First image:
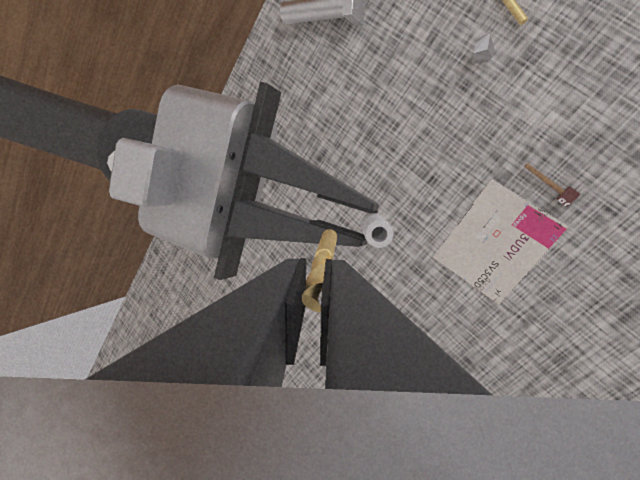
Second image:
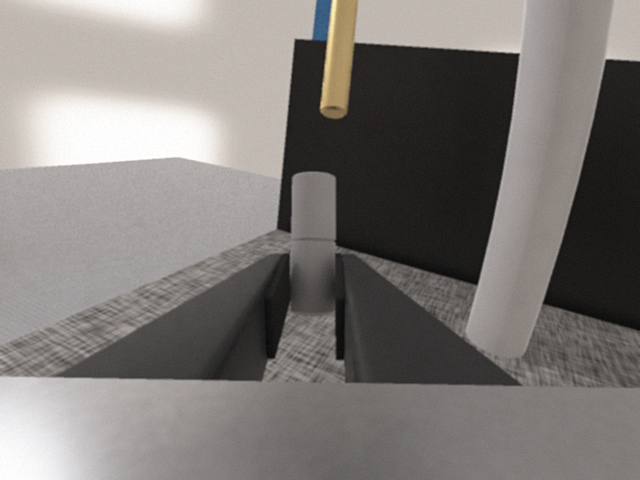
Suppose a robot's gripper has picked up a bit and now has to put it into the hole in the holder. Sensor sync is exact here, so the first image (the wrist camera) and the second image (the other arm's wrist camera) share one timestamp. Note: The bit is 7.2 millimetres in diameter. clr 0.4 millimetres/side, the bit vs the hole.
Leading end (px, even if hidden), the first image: [329, 236]
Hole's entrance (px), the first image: [379, 234]
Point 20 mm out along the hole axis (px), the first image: [384, 240]
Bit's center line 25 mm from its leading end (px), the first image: [325, 250]
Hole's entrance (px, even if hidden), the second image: [314, 177]
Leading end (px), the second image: [333, 114]
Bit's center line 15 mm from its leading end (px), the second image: [338, 60]
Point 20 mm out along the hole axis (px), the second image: [314, 118]
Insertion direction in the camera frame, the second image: [-0.01, 1.00, -0.09]
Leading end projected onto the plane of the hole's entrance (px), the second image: [333, 154]
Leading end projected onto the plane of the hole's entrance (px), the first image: [330, 233]
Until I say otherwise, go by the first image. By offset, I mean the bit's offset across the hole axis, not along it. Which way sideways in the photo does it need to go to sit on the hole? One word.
right
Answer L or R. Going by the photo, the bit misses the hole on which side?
L
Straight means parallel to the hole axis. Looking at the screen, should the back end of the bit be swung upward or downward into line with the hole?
upward
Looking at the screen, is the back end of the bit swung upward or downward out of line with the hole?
downward
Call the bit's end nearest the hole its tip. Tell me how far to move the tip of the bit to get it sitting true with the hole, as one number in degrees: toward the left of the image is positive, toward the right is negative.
2°
